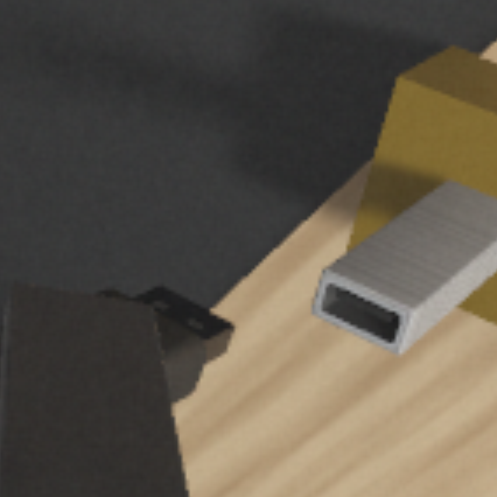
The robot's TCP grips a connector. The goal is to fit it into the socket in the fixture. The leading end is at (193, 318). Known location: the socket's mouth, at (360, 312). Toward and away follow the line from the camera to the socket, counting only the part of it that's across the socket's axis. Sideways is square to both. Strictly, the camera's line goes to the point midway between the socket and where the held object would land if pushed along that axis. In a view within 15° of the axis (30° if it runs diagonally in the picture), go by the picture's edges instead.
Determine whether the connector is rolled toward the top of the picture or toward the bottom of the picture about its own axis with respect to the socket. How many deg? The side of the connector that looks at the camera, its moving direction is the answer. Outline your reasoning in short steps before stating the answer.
Across its leading end, its midline runs from (156, 298) to (231, 339)
Matched to the socket, that would run from (155, 300) to (232, 337)
So it's rolled about 3° toward the bottom of the picture
So: 3 degrees down
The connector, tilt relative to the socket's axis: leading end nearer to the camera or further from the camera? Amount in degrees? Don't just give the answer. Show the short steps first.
Leading end at (193, 318)
10 mm back along its center line: (155, 337)
If it were straight, that would be at (152, 346)
The difference has a component of 6.9 px nearer to the camera
At about 6.05 px/mm, that's 6.9 / 6.05 = 1.1 mm
Its tail end leans asin(1.1 / 10) = 6° that way, so its leading end points further from the camera
So: 6 degrees further
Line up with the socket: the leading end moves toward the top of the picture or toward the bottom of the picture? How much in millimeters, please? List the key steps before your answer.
Leading end at (193, 318), socket at (360, 312)
Gap along the axis ≈ 38.9 mm
Pushed straight in, it lands at (327, 227)
Its miss has a component of 88.1 px toward the top of the picture
Scale that way ≈ 6.64 px/mm
Offset = 88.1 / 6.64 = 13.3 mm
So: 13.3 mm down
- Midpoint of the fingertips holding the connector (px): (60, 374)
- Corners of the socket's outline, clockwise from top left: (328, 281), (402, 315), (393, 344), (319, 310)
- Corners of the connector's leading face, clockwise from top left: (161, 283), (237, 324), (226, 354), (151, 313)
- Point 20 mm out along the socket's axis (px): (298, 361)
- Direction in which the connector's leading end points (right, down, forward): [0.56, -0.27, 0.78]
